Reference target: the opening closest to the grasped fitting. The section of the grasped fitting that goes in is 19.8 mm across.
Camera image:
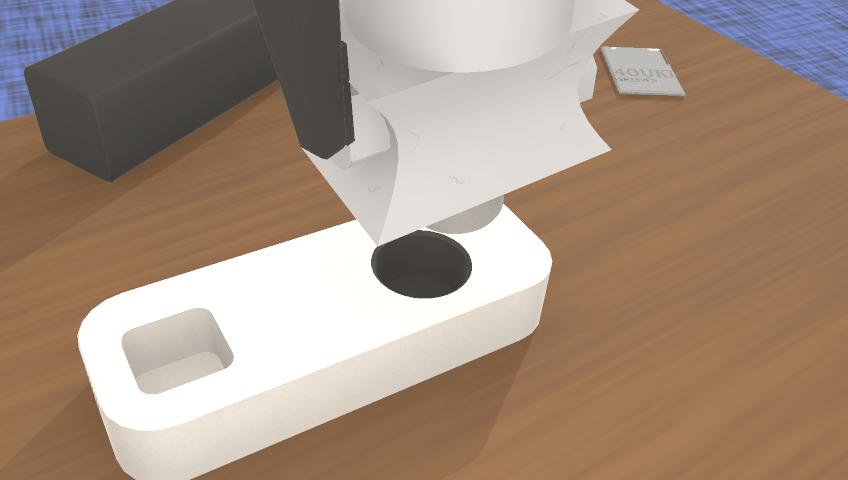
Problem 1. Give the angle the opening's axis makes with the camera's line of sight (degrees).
48°
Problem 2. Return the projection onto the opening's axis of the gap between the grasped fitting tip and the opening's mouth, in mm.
21 mm
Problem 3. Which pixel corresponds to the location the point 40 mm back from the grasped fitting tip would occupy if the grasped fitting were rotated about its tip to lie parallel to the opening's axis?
(474, 14)
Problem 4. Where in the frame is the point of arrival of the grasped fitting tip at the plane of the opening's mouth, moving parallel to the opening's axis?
(445, 278)
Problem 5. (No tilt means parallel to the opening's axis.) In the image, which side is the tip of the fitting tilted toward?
Right
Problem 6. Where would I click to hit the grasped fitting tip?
(454, 201)
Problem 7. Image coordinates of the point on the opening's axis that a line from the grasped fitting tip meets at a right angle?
(427, 185)
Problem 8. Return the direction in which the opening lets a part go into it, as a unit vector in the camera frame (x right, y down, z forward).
[-0.06, 0.76, 0.65]
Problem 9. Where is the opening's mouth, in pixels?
(421, 262)
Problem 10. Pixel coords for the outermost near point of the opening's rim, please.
(418, 295)
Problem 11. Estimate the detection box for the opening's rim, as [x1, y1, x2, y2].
[375, 232, 468, 295]
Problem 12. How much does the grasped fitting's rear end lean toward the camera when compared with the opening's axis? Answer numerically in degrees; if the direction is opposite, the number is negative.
5
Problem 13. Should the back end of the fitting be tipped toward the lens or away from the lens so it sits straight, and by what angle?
Away from the lens, 5°
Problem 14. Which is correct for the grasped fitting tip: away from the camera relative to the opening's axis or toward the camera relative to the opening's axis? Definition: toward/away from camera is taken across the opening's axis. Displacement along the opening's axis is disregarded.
Toward
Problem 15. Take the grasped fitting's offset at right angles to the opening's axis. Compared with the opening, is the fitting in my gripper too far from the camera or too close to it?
It's too close to the camera.
